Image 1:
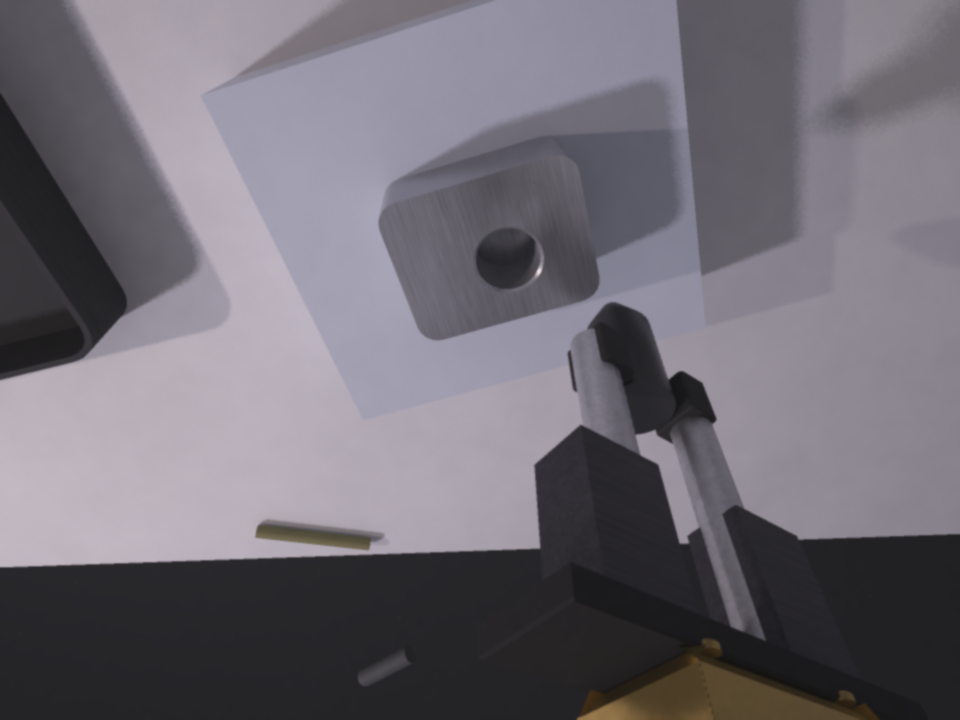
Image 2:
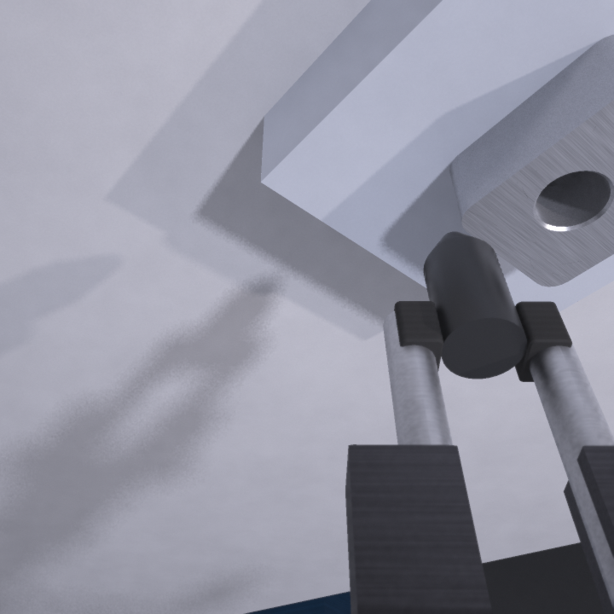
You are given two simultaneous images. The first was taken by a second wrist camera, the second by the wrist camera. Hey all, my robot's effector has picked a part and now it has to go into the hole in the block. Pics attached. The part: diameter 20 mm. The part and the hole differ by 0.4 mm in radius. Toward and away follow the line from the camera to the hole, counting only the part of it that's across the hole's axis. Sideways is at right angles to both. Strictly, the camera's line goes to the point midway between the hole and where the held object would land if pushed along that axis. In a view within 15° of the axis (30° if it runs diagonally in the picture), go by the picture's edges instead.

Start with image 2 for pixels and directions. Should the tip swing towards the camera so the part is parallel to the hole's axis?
Yes

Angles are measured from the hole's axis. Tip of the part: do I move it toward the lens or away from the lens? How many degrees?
Toward the lens, 8°

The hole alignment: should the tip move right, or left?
Right

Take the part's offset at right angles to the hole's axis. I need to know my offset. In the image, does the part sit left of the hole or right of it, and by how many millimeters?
Left of it, 34.5 mm

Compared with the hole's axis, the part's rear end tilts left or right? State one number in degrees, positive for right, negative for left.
+3

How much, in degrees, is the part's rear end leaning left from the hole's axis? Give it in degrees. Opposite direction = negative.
-3
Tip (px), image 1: [611, 311]
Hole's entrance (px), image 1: [508, 260]
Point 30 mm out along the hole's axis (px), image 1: [520, 304]
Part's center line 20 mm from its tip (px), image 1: [622, 351]
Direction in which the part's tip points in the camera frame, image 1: [0.00, -0.65, 0.76]
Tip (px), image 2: [453, 241]
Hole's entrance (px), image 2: [573, 202]
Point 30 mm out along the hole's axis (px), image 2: [604, 278]
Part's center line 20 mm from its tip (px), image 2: [465, 285]
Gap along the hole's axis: 9.4 mm
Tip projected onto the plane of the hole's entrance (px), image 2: [448, 219]
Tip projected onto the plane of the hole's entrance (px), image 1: [604, 297]
